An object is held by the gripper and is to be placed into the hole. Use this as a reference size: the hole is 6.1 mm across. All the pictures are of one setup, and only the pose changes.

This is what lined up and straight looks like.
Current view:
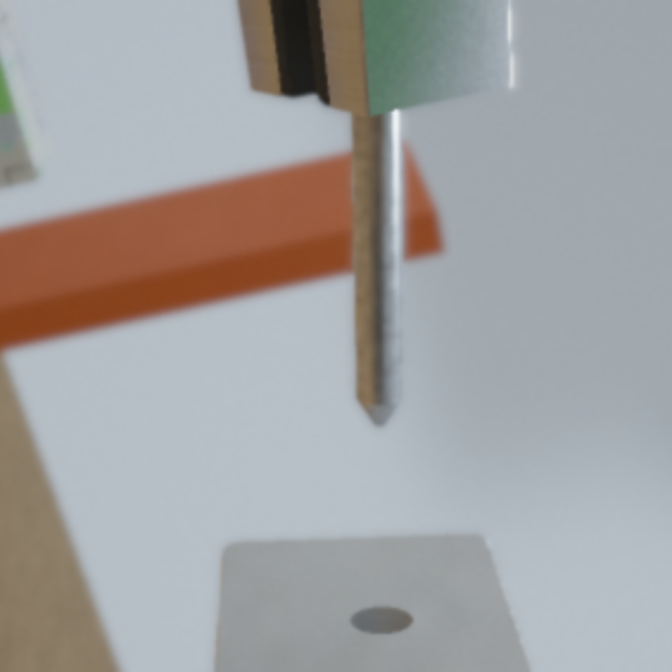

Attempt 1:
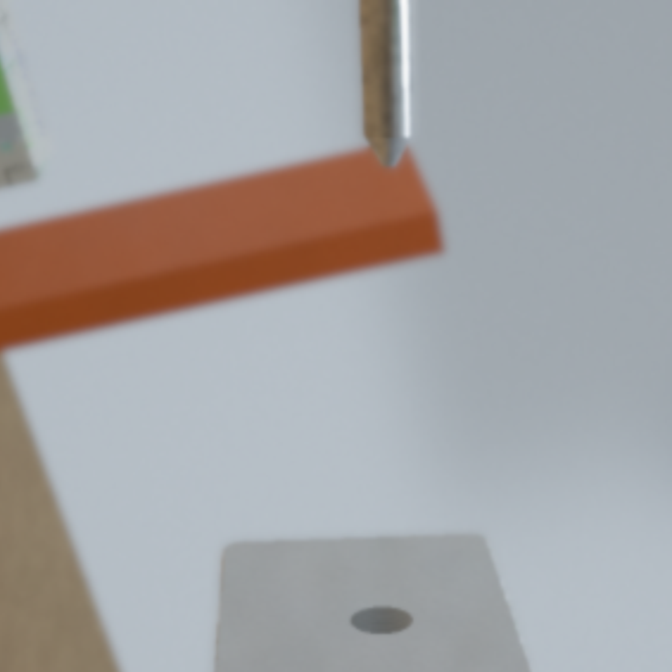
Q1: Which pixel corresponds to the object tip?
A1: (389, 166)
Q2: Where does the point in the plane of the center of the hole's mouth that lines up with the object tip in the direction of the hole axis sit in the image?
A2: (392, 613)
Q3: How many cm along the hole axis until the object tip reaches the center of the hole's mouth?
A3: 4.31 cm

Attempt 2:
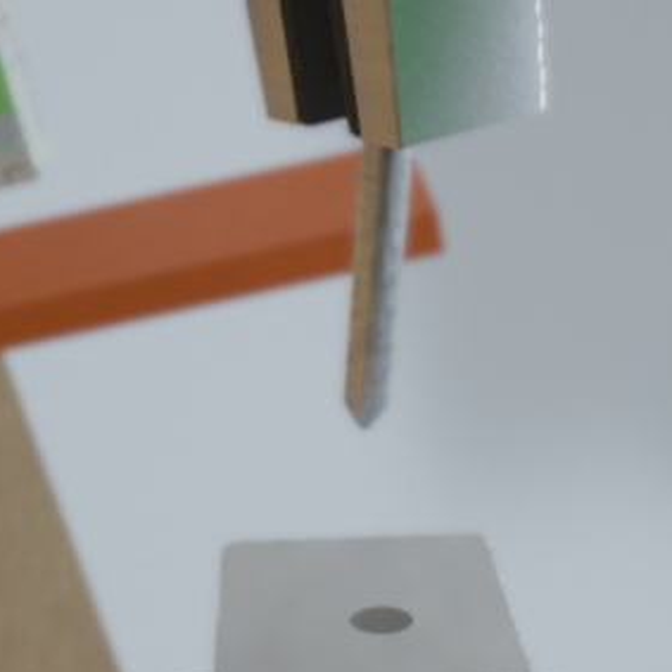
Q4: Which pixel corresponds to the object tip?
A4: (364, 427)
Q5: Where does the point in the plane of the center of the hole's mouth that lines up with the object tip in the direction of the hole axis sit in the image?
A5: (366, 602)
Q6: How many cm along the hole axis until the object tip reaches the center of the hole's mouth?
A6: 1.84 cm

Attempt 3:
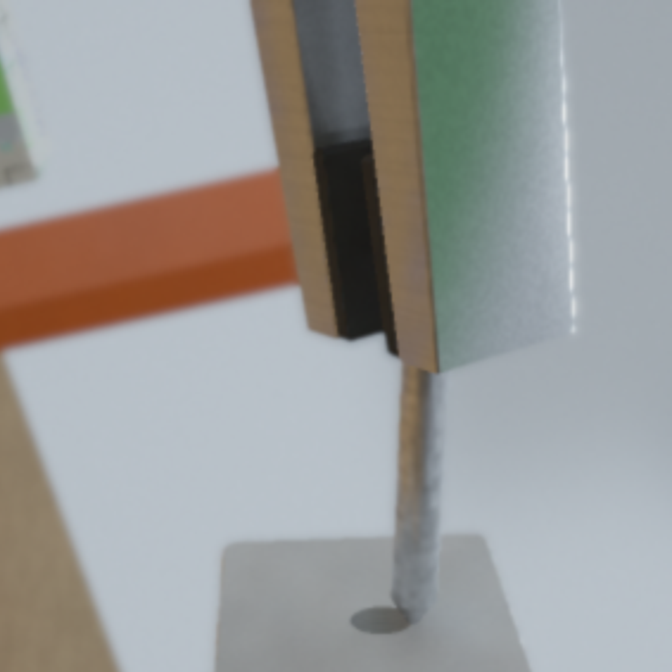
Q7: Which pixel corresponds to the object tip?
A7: (412, 621)
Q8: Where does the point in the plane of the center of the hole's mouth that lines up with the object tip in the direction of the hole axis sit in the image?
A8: (412, 623)
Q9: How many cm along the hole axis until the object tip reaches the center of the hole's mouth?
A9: 0.02 cm

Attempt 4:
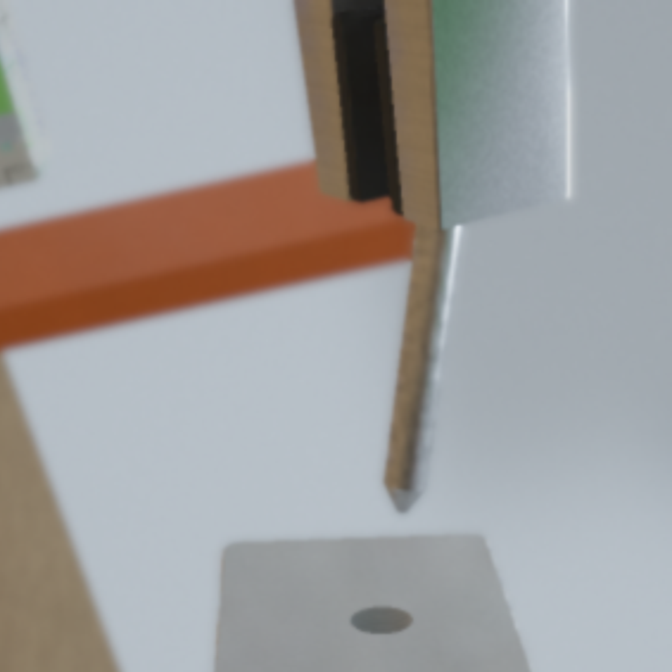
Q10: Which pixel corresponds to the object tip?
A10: (401, 512)
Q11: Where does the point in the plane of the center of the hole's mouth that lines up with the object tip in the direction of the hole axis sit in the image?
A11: (402, 611)
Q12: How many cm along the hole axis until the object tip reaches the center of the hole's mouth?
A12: 1.05 cm

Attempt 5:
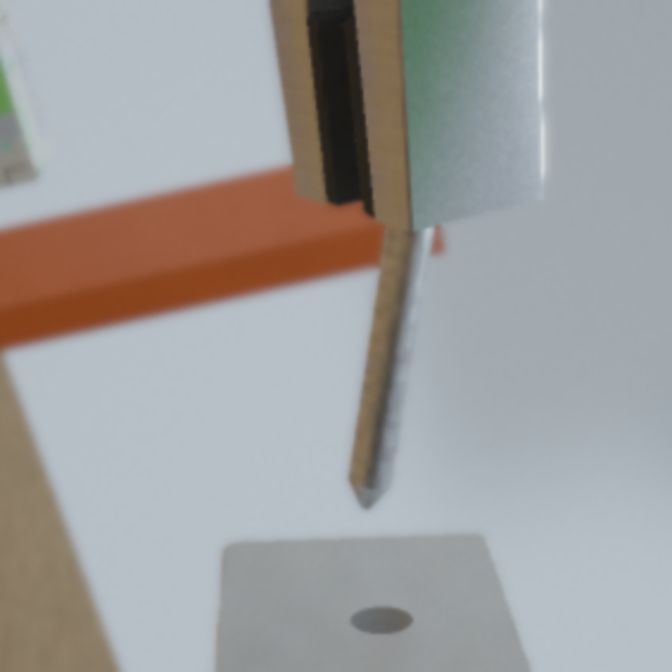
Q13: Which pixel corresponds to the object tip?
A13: (365, 508)
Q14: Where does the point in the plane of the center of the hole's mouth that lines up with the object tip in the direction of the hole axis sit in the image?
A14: (366, 605)
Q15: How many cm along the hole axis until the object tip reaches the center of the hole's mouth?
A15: 1.04 cm
